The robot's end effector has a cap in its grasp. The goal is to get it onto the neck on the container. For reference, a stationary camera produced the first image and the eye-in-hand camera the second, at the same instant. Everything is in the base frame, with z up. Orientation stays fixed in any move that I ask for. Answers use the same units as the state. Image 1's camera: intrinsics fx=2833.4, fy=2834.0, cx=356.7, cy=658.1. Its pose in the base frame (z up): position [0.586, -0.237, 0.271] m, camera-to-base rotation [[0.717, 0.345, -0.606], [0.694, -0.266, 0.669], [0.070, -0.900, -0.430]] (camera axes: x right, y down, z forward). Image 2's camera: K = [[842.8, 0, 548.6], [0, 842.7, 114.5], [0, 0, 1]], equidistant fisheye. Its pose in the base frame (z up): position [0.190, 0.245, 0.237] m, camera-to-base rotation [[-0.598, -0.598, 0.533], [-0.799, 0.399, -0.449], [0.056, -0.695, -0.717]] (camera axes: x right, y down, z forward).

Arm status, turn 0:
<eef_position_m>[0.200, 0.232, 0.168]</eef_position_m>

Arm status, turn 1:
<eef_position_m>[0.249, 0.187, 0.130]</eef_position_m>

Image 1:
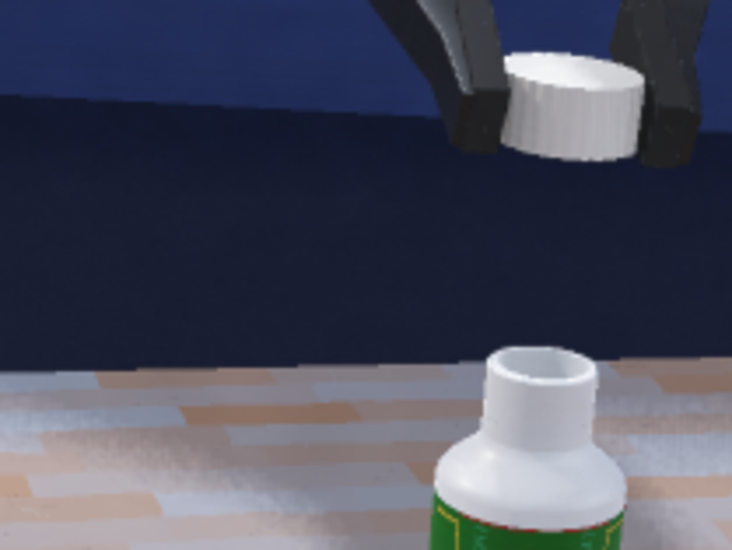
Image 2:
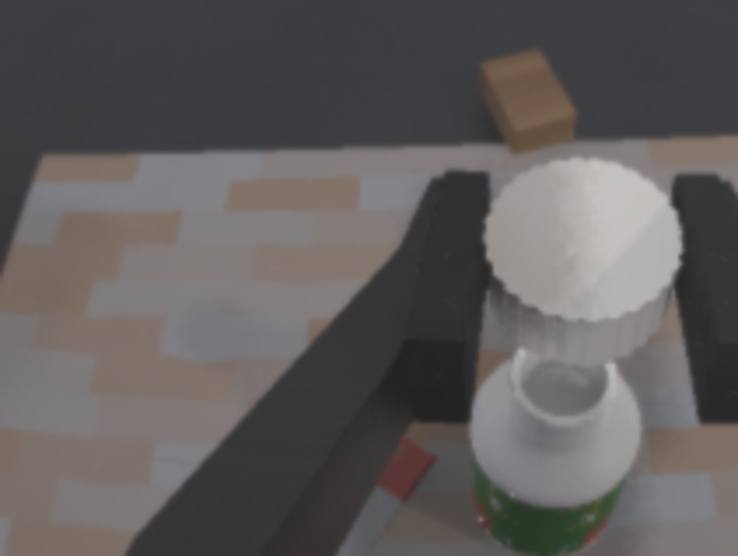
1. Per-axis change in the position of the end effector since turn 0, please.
[0.049, -0.045, -0.038]
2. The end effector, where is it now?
[0.249, 0.187, 0.130]
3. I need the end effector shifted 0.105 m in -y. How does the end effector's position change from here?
[0.000, -0.105, 0.000]
